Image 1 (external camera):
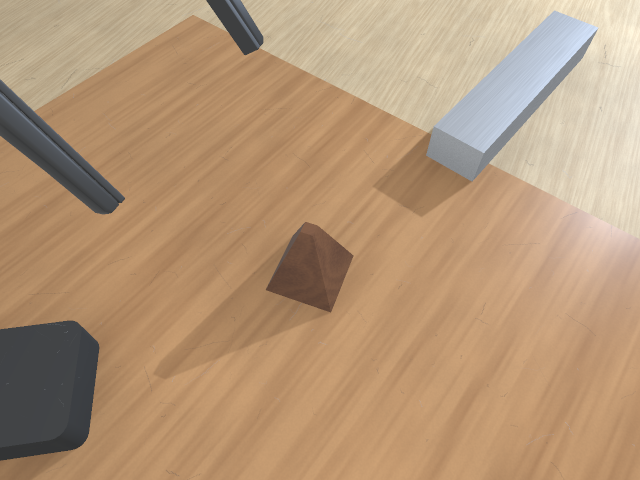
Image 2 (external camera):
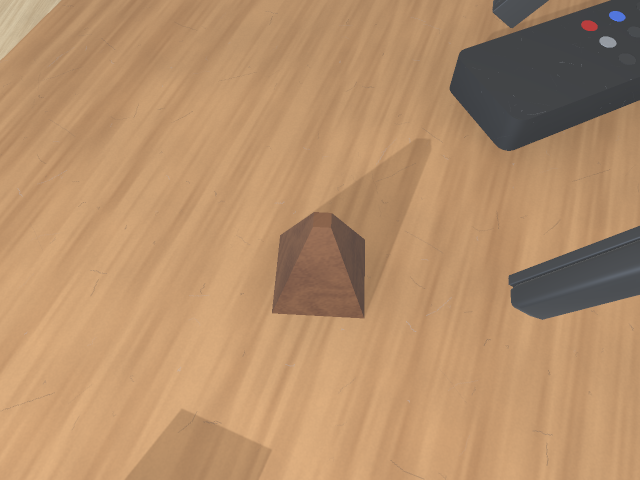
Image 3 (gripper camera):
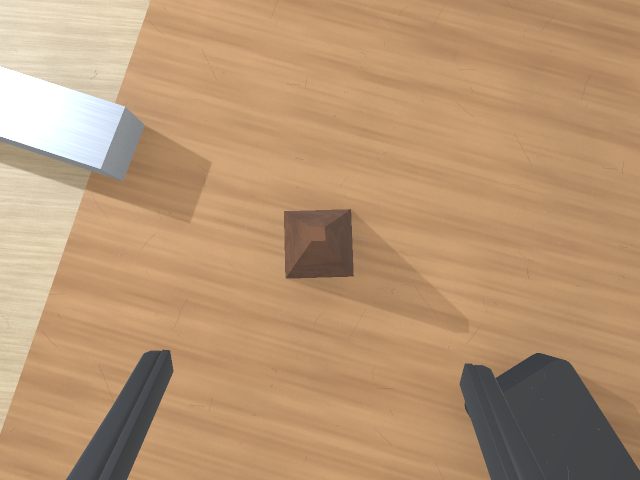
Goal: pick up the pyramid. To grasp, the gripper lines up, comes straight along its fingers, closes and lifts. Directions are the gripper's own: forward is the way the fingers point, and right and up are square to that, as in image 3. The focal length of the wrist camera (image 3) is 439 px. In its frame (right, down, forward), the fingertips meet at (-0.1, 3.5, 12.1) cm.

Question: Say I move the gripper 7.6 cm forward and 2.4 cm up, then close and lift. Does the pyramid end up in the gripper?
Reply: No

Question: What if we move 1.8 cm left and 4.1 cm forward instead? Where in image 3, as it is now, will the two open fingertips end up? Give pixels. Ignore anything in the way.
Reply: (160, 275) and (382, 285)

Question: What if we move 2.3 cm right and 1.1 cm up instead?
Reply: (255, 333) and (558, 347)

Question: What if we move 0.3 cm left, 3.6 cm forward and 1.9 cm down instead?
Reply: (201, 328) and (418, 338)

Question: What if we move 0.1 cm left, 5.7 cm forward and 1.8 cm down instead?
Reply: (219, 293) and (414, 302)
